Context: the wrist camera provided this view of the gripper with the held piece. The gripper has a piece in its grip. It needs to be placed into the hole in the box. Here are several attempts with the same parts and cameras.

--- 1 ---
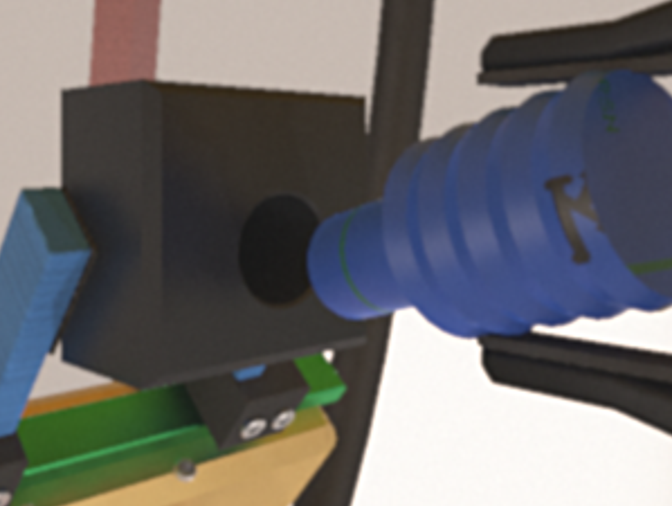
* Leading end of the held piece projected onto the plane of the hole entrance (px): (289, 258)

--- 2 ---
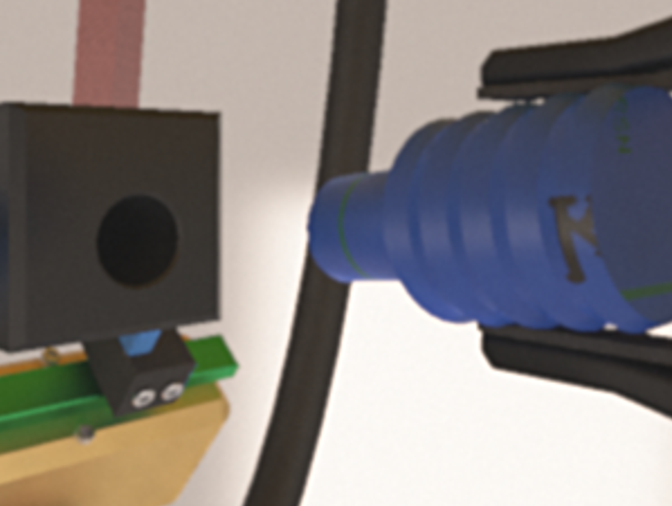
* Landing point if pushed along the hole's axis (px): (149, 213)

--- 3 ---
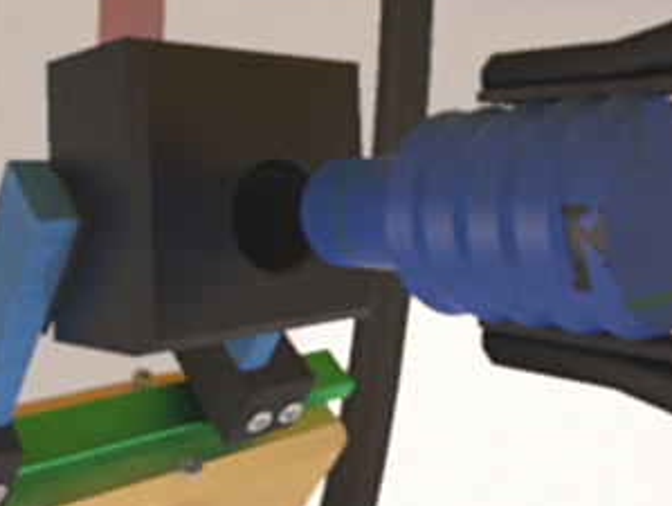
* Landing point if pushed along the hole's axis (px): (296, 213)

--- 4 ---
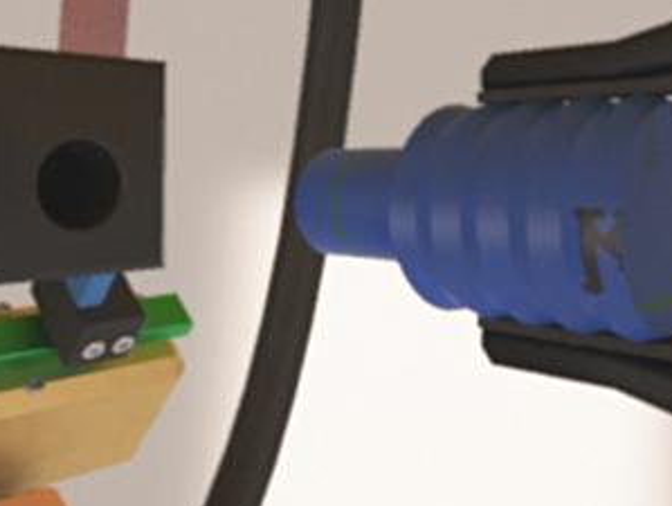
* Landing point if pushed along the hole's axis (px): (106, 185)

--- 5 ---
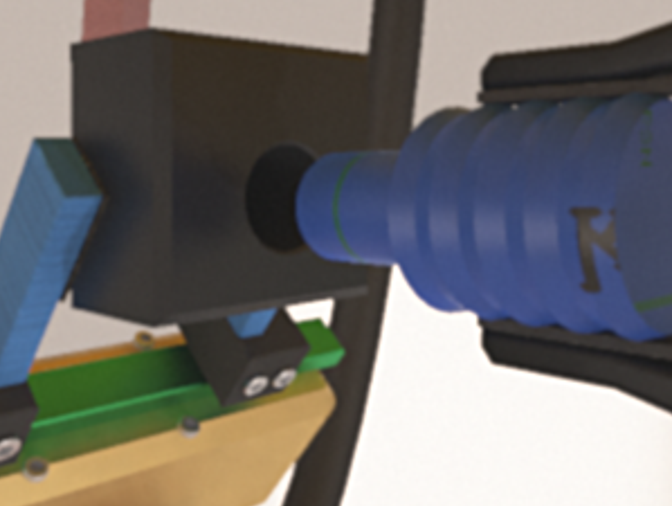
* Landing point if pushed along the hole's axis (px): (267, 202)

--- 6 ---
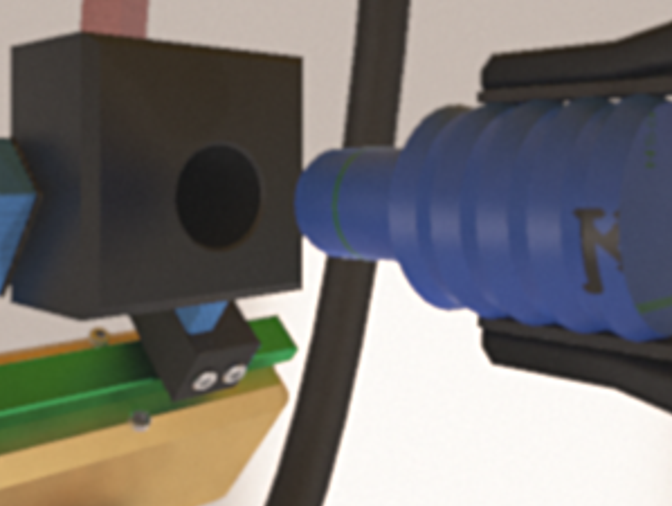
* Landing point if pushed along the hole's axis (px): (222, 196)

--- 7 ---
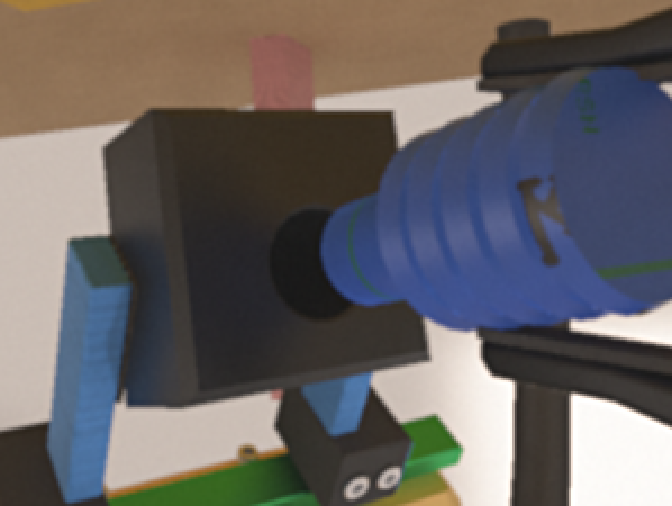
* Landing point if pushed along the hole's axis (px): (334, 260)

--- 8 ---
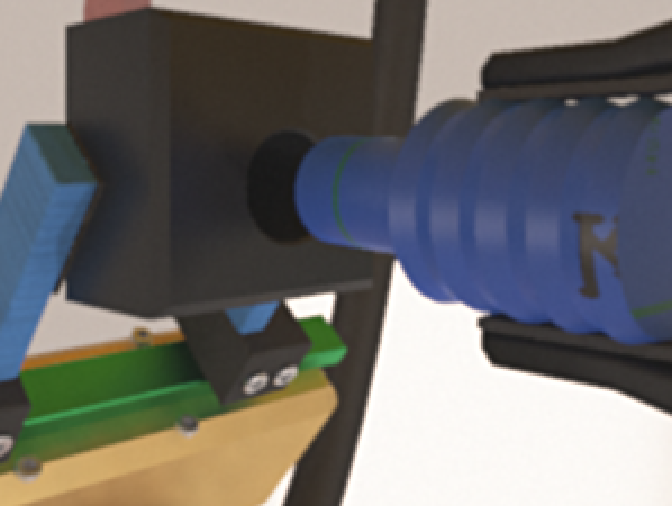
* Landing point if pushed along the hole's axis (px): (283, 187)
